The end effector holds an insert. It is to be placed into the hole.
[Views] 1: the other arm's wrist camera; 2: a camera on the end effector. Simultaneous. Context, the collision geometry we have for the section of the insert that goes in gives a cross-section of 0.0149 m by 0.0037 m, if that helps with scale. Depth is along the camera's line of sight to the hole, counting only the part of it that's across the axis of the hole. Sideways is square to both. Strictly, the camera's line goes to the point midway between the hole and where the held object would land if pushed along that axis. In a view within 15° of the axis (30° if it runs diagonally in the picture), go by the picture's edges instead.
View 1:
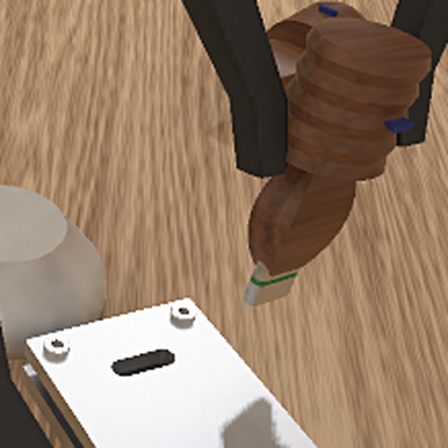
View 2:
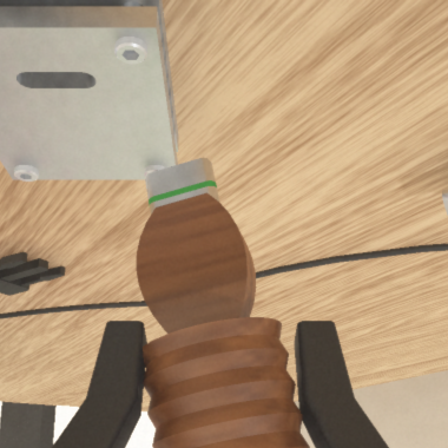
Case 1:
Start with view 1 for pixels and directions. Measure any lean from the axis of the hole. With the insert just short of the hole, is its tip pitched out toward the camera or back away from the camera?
Out toward the camera

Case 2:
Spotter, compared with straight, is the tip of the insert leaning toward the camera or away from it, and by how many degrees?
Toward the camera, 9.0°

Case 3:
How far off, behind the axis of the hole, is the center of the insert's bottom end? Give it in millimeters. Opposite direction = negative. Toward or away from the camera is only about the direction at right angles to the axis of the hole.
+12.9

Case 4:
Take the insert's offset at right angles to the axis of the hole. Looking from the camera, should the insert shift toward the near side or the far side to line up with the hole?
Near side

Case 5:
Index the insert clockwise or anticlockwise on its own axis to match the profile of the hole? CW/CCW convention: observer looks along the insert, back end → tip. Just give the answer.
Clockwise

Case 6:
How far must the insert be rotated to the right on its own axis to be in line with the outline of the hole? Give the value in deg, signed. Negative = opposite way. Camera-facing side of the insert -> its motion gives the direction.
-13.0

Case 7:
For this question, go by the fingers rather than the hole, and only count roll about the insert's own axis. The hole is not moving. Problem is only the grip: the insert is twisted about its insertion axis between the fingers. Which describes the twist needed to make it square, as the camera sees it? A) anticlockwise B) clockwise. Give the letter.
B

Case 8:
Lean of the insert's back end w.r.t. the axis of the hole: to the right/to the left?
Right

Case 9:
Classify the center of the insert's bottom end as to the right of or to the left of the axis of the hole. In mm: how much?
23.3 mm right

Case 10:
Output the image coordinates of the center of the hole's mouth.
(143, 362)

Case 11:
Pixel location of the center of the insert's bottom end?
(265, 297)

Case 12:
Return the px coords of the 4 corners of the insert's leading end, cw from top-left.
(240, 298), (278, 286), (289, 295), (252, 307)

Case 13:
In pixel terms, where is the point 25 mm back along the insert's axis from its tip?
(303, 206)

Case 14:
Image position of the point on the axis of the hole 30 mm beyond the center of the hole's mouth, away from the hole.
(163, 266)

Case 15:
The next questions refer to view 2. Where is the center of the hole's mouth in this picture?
(56, 80)

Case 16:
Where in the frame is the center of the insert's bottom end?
(177, 169)

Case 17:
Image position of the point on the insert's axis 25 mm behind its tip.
(197, 275)

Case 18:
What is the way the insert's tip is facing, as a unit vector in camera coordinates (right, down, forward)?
[-0.19, -0.92, 0.34]

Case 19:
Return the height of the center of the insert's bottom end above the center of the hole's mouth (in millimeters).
18.1

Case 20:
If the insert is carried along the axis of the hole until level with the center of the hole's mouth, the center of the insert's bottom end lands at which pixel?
(179, 96)

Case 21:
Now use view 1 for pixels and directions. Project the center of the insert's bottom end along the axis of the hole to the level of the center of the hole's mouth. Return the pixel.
(249, 353)

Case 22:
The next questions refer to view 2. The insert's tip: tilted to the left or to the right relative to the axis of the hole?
Left

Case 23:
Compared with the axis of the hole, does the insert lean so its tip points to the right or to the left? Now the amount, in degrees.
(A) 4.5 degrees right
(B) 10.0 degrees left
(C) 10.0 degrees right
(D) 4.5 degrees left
B
